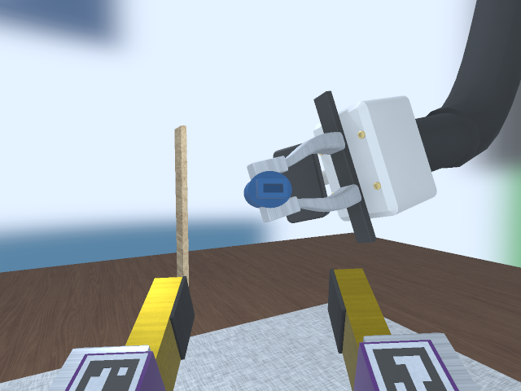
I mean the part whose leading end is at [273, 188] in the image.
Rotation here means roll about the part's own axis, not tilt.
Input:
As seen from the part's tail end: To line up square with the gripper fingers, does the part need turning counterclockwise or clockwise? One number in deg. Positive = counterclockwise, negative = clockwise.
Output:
-16

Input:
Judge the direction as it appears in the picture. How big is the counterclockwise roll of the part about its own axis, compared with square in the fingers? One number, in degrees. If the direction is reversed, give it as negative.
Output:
-16

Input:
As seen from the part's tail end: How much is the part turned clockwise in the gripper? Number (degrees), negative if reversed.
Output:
-16

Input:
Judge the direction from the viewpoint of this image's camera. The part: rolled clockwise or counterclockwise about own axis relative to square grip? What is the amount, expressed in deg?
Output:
clockwise, 16°
